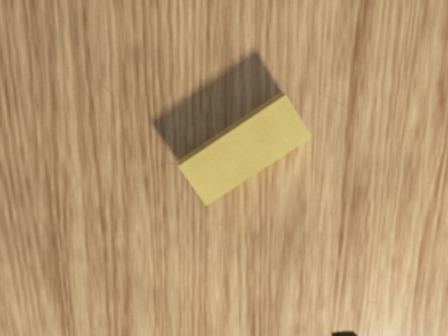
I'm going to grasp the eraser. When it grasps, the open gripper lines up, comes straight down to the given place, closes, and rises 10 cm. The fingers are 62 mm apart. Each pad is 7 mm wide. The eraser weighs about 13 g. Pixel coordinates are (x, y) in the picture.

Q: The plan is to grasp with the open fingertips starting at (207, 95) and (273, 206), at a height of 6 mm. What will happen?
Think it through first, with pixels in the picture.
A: Way in: clear.
The fingers overlap it by 6 mm from their tips.
Width at the pads: 22 mm
Once gripped, the pads press on it head-on.
Weight: about 13 g
Center of mass: (243, 149), 1 mm horizontally from the middle of where it's gripped
The pads can hold that.
Answer: It's held firmly, and lifts cleanly.
